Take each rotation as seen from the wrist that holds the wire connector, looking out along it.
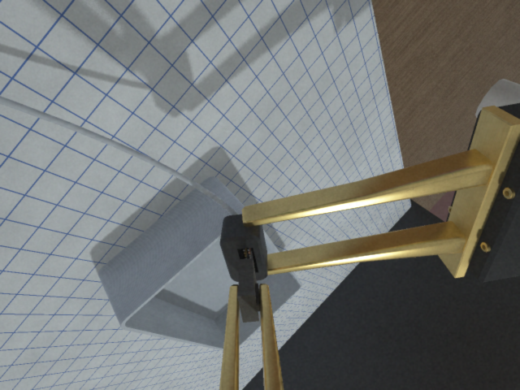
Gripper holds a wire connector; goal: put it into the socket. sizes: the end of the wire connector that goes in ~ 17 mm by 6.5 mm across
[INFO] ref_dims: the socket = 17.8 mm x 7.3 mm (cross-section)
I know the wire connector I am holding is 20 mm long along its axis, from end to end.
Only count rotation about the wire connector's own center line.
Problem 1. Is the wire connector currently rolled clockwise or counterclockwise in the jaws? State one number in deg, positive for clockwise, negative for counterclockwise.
-6
